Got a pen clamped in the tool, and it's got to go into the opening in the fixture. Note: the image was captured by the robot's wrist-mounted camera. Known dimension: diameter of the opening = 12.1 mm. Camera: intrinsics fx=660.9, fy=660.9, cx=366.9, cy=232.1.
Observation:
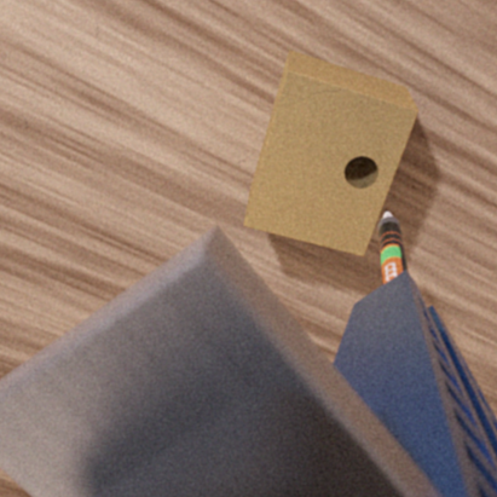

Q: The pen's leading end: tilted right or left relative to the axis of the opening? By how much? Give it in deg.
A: right, 3 degrees
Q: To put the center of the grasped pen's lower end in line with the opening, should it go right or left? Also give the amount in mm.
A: left, 5.5 mm
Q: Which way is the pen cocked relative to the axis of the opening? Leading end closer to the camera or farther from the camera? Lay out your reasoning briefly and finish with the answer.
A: Leading end at (387, 210)
50 mm back along its center line: (394, 269)
If it were straight, that would be at (407, 287)
The difference has a component of 19.8 px closer to the camera
At about 3.12 px/mm, that's 19.8 / 3.12 = 6.3 mm
Its rear end leans asin(6.3 / 50) = 7° that way, so its leading end points farther from the camera
So: farther
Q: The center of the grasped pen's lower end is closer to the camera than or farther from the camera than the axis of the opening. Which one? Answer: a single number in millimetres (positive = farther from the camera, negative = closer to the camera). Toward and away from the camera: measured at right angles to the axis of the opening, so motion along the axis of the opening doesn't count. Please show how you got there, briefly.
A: Leading end at (387, 210), opening at (361, 172)
Gap along the axis ≈ 9.6 mm
Pushed straight in, it lands at (384, 199)
Its miss has a component of 31.6 px farther from the camera
Scale that way ≈ 2.62 px/mm
Offset = 31.6 / 2.62 = 12.1 mm
So: 12.1
